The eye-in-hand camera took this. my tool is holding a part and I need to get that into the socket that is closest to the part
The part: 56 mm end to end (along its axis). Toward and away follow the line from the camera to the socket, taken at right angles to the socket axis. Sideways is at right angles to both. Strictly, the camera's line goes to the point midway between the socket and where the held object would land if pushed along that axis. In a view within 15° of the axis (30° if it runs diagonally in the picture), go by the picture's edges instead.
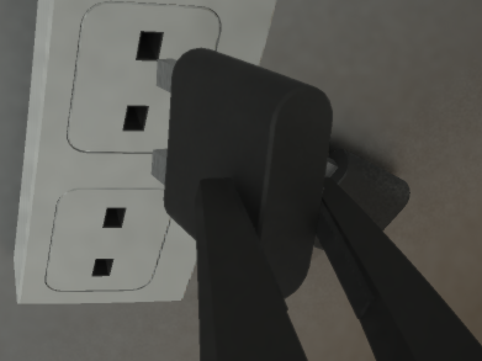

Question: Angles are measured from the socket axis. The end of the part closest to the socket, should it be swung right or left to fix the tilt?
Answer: It should be swung right.
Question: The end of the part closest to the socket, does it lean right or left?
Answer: It leans left.
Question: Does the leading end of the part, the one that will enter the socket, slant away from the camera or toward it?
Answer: away
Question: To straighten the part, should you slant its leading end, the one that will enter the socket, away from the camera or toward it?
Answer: toward
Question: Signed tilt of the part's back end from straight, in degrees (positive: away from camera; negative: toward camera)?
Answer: -14.0°
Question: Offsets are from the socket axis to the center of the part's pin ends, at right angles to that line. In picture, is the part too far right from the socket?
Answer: Yes
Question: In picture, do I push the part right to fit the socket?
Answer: No
